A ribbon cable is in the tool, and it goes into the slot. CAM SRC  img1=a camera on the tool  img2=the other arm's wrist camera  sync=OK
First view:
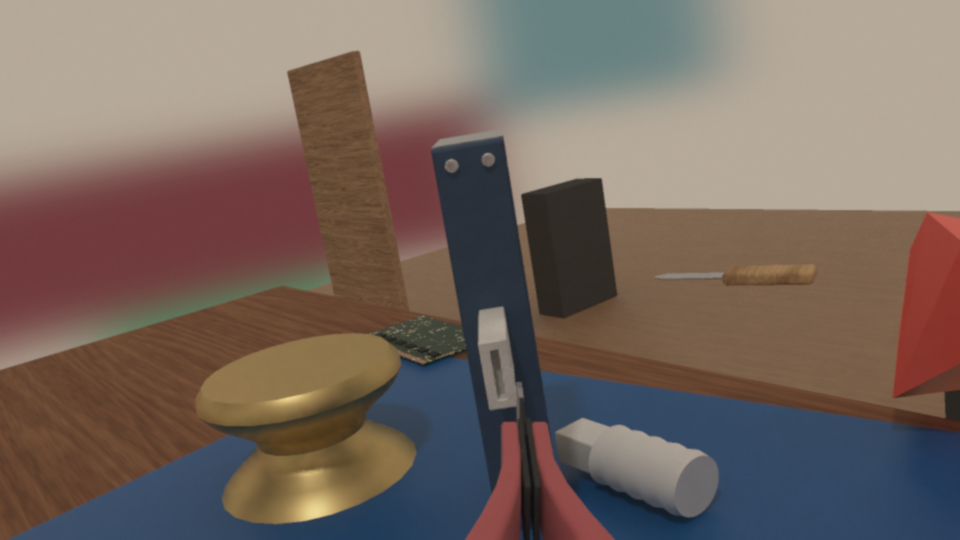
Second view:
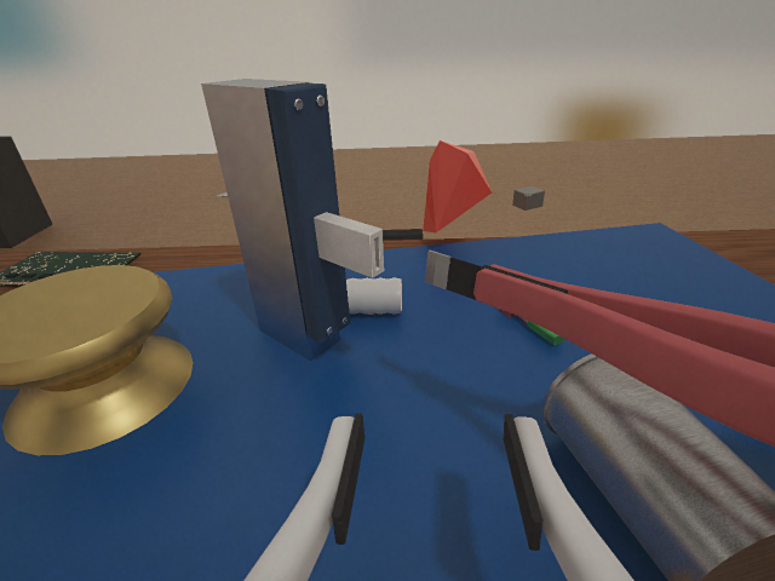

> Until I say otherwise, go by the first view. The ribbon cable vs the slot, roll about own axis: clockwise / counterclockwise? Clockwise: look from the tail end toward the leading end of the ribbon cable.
clockwise

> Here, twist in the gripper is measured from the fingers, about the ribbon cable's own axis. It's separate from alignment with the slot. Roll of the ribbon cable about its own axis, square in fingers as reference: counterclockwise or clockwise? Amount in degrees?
0°

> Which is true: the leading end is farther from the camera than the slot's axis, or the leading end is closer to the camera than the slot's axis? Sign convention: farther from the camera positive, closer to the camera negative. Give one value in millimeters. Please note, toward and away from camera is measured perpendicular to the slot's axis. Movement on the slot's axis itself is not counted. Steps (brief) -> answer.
The first view: leading end at [518, 406], slot at [498, 375]
The second view: leading end at [427, 266], slot at [377, 254]
Let g be the gap along the axis, d the offset away from the first view's camera, and s the offset to the right in the first view
s ≈ 4.6 mm
In the first view it looks 7.9 mm out along the axis: 0.35 g + 0.94 d - 0.03 s = 7.9
In the second view it looks 19.8 mm out along the axis: 0.79 g + 0.3 d + 0.53 s = 19.8
Solving: g = 21.8 mm, d = 0.4 mm
So: 0.4

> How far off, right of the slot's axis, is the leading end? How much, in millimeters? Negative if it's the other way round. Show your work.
Leading end at [518, 406], slot at [498, 375]
Gap along the axis ≈ 21.7 mm
Pushed straight in, it lands at [515, 375]
Its miss has a component of 17.0 px right
Scale that way ≈ 3.66 px/mm
Offset = 17.0 / 3.66 = 4.6 mm
So: 4.6
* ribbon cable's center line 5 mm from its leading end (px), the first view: [519, 415]
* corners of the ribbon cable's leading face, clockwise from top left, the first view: [516, 381], [521, 381], [520, 431], [516, 431]
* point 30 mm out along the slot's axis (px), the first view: [500, 420]
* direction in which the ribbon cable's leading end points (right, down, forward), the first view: [0.00, -0.21, 0.98]
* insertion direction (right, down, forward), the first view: [0.00, -0.21, 0.98]
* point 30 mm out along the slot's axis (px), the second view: [438, 274]
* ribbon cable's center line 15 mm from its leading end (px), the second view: [460, 277]
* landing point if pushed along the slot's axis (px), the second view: [384, 251]

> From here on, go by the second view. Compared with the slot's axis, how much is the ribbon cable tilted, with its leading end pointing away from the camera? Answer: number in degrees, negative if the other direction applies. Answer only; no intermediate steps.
0
